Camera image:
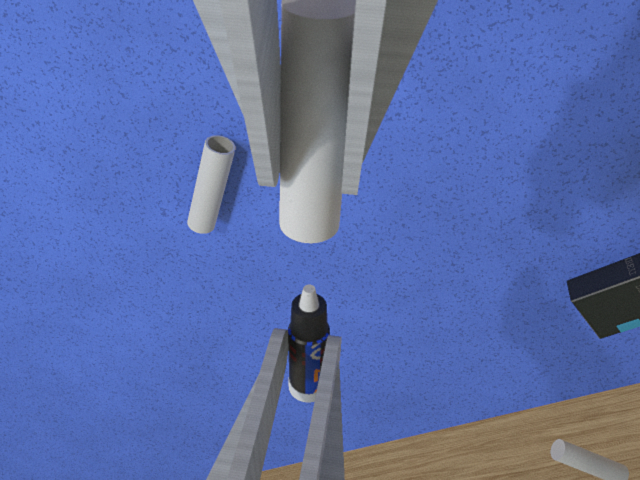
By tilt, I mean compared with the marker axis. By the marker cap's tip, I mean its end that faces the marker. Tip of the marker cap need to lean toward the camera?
Yes
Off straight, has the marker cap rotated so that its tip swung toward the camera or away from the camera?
Away from the camera
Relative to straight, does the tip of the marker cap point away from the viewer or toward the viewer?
away
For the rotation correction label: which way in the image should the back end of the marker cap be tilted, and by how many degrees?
Left, 2°
